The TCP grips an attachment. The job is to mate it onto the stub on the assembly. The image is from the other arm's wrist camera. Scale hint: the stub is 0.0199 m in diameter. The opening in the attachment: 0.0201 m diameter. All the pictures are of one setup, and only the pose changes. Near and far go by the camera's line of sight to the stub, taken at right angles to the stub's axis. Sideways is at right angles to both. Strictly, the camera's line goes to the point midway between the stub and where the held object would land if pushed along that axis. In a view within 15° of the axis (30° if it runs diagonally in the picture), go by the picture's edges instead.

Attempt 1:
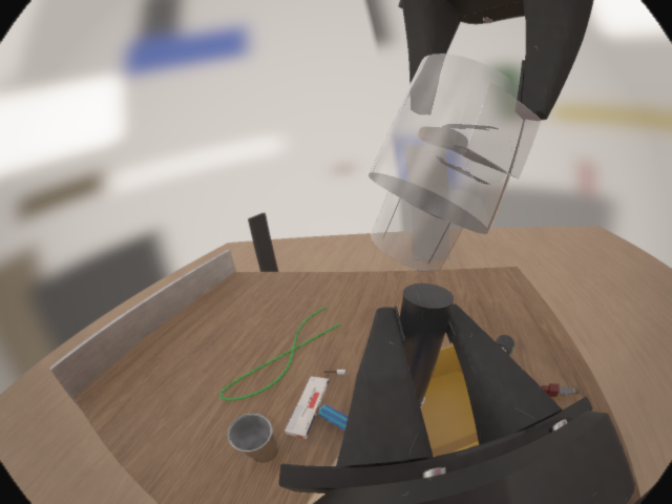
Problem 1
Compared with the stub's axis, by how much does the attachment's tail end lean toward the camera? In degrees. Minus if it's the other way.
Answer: +3
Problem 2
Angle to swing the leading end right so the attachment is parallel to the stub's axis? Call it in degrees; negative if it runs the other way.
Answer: +20
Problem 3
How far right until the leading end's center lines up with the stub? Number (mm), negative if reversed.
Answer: +10.5
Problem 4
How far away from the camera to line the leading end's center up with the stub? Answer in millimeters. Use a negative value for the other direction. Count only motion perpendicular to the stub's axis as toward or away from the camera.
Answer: -4.1

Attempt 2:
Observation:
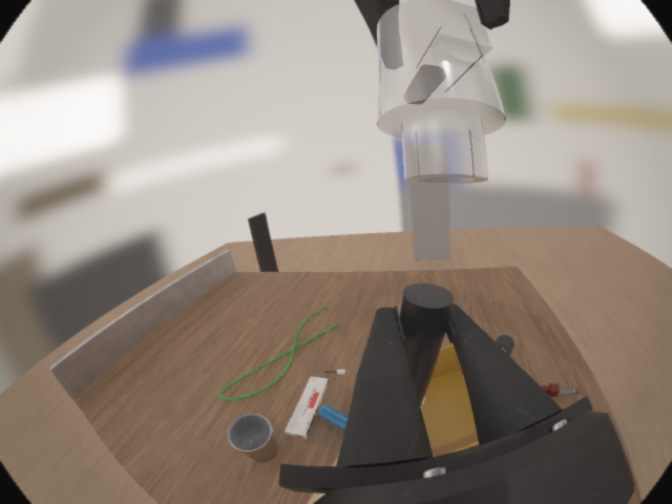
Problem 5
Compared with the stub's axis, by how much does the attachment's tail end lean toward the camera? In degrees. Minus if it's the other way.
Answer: -7
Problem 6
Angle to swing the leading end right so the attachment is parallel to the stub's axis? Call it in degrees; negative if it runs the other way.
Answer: -6
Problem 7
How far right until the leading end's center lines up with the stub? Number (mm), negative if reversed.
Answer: -1.6
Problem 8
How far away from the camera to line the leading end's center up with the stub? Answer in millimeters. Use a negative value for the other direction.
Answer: -4.5

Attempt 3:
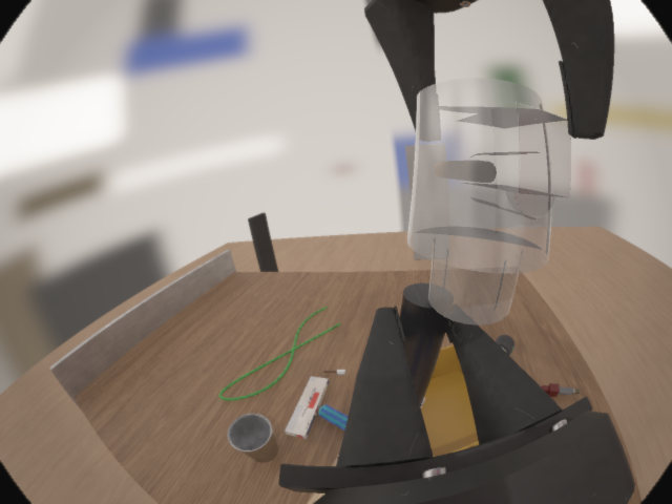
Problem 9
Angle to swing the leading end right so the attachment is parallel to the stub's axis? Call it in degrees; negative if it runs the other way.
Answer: -3
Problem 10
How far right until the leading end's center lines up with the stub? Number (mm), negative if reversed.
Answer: -15.4
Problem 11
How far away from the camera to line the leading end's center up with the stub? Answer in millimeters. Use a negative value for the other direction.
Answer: +4.9
